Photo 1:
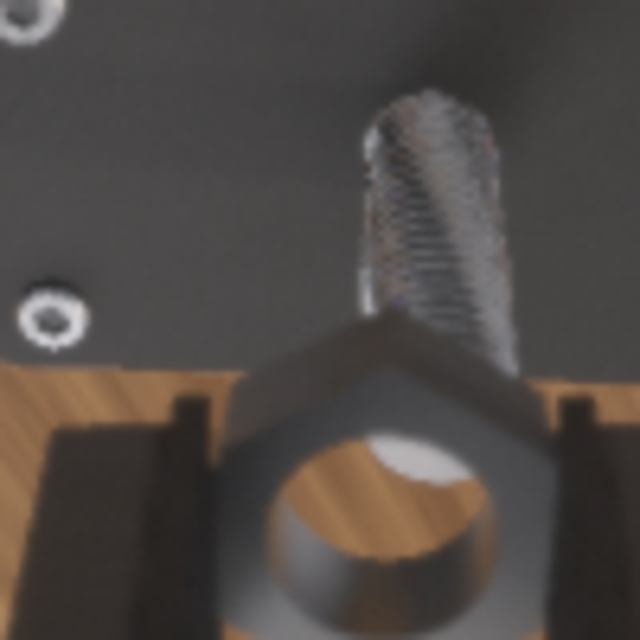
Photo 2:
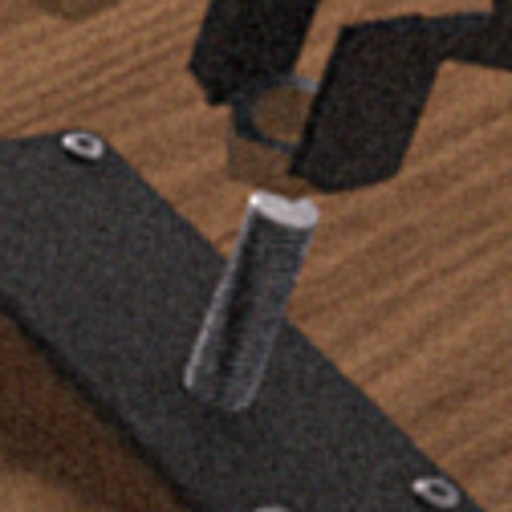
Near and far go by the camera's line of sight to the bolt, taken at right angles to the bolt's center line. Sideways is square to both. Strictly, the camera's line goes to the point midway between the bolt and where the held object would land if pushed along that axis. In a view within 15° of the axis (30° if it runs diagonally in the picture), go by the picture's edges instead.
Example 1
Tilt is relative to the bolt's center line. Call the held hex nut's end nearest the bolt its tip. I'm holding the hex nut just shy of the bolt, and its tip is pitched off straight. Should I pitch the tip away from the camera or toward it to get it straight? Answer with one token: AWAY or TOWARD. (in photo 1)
TOWARD

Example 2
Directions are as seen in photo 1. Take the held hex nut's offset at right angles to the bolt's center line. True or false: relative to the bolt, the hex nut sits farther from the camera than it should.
False

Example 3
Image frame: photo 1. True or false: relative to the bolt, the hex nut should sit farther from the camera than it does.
True

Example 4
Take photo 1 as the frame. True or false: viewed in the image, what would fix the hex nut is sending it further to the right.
True

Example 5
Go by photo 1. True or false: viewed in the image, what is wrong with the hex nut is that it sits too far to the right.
False
